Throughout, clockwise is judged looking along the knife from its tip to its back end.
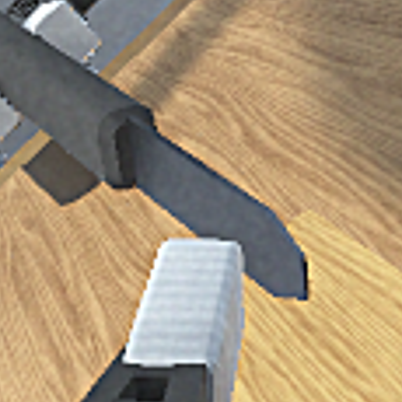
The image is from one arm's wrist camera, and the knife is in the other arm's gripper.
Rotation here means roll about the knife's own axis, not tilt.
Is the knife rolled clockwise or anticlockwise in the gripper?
clockwise
